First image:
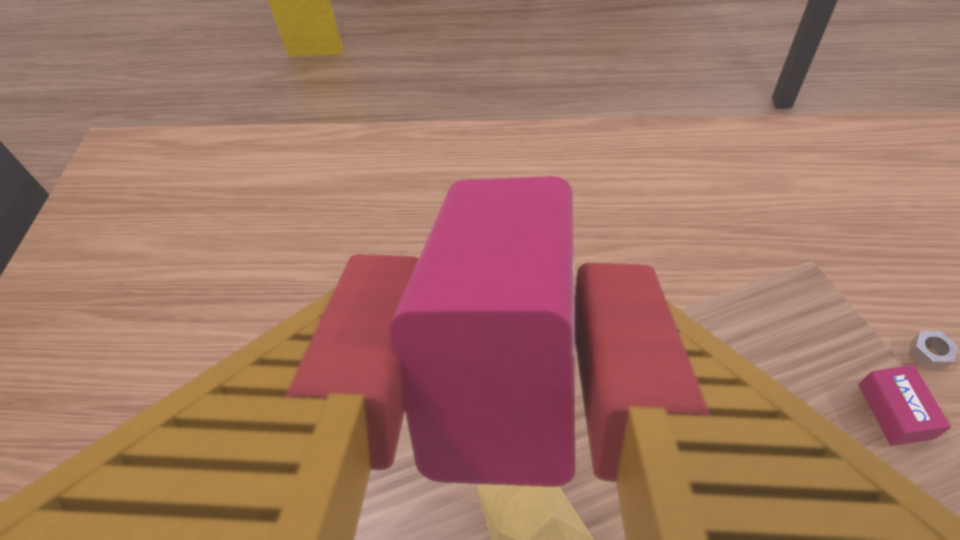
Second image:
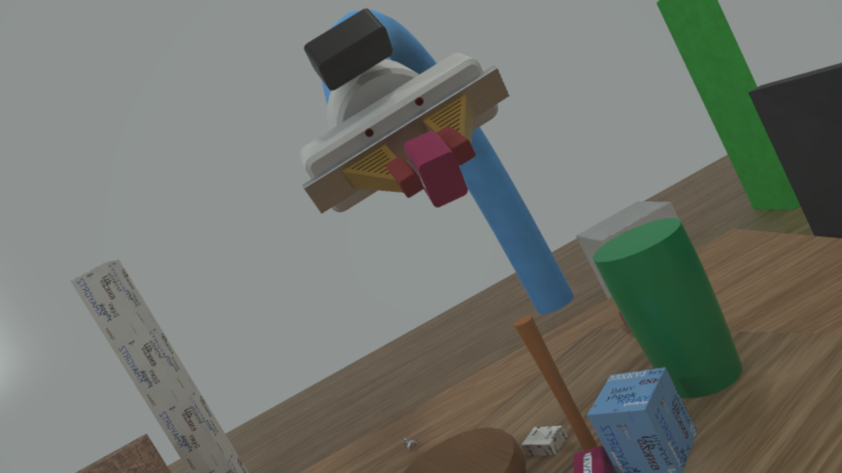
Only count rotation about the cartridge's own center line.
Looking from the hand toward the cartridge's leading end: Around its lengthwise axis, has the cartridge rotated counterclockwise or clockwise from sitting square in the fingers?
Counterclockwise
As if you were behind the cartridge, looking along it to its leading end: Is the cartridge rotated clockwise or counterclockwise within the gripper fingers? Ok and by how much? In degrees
Counterclockwise, 6 deg
